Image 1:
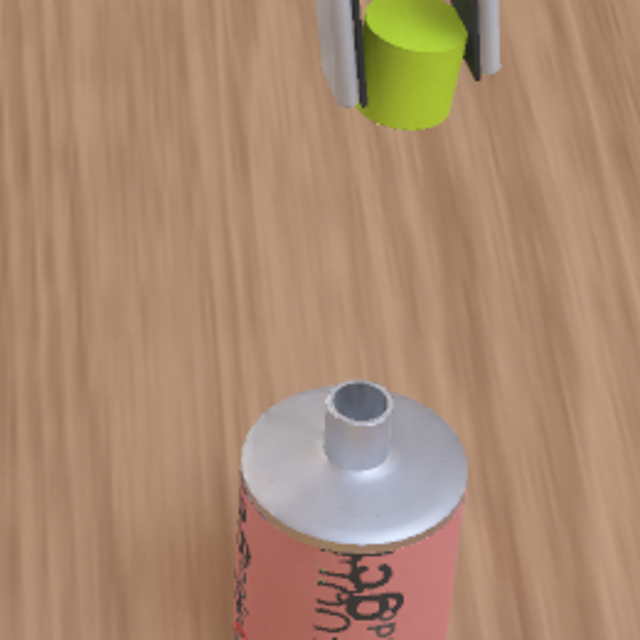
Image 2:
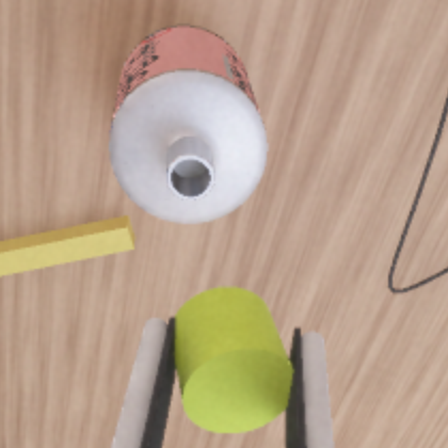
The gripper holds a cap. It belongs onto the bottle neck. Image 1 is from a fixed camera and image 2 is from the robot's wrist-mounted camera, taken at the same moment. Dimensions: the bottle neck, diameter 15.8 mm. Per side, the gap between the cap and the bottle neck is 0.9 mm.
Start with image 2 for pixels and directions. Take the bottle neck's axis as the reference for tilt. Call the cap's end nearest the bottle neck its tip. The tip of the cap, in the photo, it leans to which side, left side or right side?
left

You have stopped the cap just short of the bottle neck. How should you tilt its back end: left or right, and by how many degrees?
Left, 6°

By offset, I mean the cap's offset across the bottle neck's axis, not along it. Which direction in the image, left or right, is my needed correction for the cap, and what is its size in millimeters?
Left, 4.5 mm

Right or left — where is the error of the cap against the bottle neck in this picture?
Right

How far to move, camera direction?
3.9 mm away from the camera.

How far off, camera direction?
3.9 mm too close to the camera.
